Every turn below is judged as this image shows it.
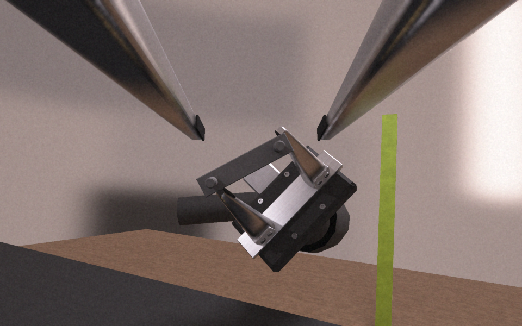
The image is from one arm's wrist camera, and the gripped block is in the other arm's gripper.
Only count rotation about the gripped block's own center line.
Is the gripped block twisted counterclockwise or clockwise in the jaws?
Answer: Clockwise
